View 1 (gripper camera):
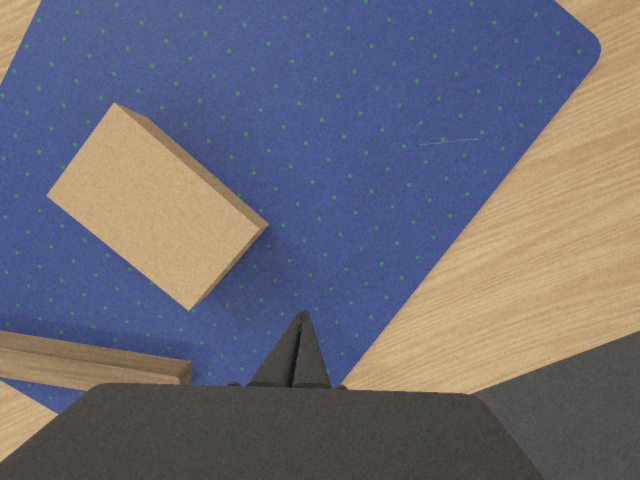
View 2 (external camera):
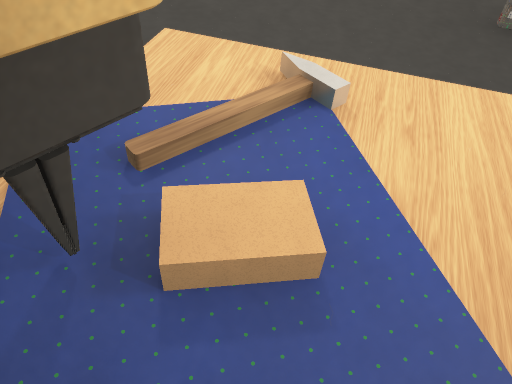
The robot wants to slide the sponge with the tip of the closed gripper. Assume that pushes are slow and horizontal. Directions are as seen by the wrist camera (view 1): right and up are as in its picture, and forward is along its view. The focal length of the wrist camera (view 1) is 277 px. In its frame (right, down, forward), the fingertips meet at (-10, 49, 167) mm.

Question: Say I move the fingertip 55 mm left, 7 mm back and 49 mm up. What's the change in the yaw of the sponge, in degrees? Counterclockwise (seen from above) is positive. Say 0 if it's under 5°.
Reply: 0

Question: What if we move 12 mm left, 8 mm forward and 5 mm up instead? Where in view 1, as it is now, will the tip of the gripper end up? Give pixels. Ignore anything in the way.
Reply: (285, 310)

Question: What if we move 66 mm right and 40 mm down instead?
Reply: (412, 388)

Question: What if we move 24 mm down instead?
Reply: (303, 360)
